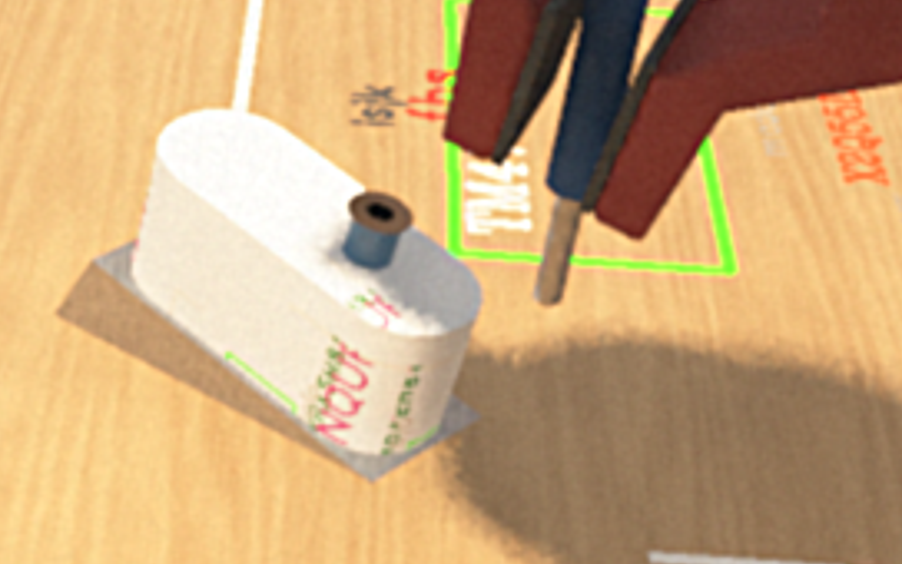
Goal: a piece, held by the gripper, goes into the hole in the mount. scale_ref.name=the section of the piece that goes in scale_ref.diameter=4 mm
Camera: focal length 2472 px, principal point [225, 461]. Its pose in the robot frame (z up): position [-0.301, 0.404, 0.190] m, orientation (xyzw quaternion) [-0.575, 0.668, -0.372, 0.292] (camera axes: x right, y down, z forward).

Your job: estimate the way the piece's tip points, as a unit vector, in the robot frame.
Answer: [0.11, 0.05, -0.99]
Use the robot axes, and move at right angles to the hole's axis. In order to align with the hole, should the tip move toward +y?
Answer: yes
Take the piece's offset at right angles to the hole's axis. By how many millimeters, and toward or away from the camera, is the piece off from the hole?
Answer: 12.6 mm toward the camera.
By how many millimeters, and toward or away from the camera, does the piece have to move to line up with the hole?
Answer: 12.6 mm away from the camera.
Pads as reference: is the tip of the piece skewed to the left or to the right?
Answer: right
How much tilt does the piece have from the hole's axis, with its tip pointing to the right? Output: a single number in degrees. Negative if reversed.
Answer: 6
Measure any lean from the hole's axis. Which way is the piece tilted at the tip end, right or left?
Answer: Right
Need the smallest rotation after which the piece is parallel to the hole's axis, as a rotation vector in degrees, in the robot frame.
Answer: [5, -4, 0]
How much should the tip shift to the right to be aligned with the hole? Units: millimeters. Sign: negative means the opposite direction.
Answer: -24.9
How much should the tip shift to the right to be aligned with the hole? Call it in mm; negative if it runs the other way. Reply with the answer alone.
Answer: -24.9
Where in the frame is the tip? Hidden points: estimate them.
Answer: [546, 300]
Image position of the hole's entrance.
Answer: [380, 212]
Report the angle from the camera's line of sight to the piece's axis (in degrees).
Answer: 56
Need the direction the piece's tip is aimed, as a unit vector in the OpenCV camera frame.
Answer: [-0.11, 0.77, 0.63]
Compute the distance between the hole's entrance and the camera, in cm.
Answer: 34.0 cm
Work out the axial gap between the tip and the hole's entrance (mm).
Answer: 3.8
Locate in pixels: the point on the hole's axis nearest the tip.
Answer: [387, 189]
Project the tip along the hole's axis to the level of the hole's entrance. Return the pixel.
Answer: [538, 322]
